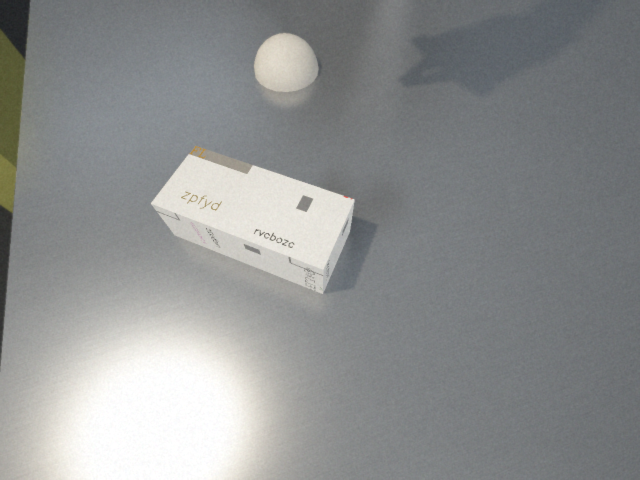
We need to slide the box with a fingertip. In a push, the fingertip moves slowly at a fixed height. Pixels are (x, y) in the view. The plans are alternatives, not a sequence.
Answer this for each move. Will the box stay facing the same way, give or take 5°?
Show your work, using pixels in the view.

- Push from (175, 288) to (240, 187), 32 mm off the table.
Center of mass: (258, 218)
Looking along the push, its line passes 21 mm left of the center of mass.
Pushing on the left turns it clockwise.
Answer: No

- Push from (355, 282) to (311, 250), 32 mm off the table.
Center of mass: (258, 218)
Looking along the push, its line passes 1 mm right of the center of mass.
That leaves almost no lever to turn it.
Answer: Yes

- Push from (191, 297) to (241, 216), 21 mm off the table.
Center of mass: (258, 218)
Looking along the push, its line passes 14 mm left of the center of mass.
Pushing on the left turns it clockwise.
Answer: No
